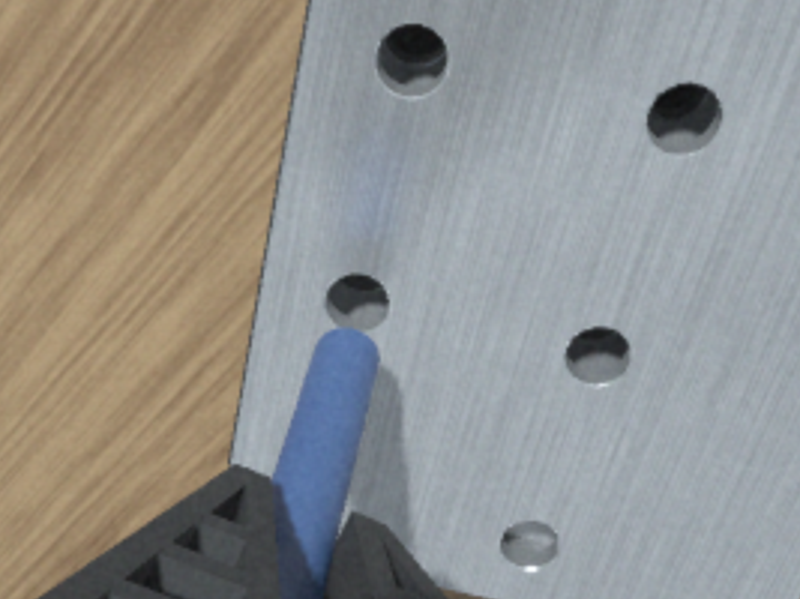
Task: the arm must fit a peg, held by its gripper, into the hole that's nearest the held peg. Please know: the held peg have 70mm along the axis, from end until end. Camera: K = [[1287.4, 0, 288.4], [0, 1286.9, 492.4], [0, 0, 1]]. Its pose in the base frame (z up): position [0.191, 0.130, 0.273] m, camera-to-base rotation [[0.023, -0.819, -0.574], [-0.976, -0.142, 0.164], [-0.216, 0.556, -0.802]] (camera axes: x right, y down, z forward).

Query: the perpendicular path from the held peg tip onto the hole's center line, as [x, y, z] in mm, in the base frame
[0.0, 0.2, 0.0]
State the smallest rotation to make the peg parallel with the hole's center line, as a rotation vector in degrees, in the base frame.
[2, 1, 0]
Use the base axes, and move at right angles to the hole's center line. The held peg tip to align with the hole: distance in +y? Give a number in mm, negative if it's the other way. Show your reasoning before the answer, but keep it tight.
Move right ≈ -0.2 mm, along [-0.13, -0.99, -0.08]
Move away from the camera ≈ 0.0 mm, along [-0.99, 0.13, 0.00]
y: -0.2 × -0.99 + 0.0 × 0.13 = 0.2 mm
Final answer: 0.2
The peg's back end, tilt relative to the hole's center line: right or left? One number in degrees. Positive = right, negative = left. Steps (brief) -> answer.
Leading end at [347, 353]
50 mm back along its center line: [292, 548]
If it were straight, that would be at [308, 546]
The difference has a component of 15.1 px left
At about 7.91 px/mm, that's 15.1 / 7.91 = 1.9 mm
Its back end leans asin(1.9 / 50) = 2° that way, so its leading end points right
Final answer: -2
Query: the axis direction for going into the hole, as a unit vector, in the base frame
[0.01, 0.08, -1.00]
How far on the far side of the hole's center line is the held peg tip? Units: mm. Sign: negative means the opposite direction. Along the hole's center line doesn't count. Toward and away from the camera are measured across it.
0.0
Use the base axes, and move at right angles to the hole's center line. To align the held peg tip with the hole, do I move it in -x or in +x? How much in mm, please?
0.0 mm
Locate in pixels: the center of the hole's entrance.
[356, 304]
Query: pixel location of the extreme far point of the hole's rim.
[351, 332]
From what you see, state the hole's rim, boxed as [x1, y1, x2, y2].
[324, 275, 389, 333]
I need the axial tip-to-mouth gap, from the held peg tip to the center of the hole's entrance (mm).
16.8
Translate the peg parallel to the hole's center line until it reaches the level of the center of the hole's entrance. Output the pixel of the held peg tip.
[357, 304]
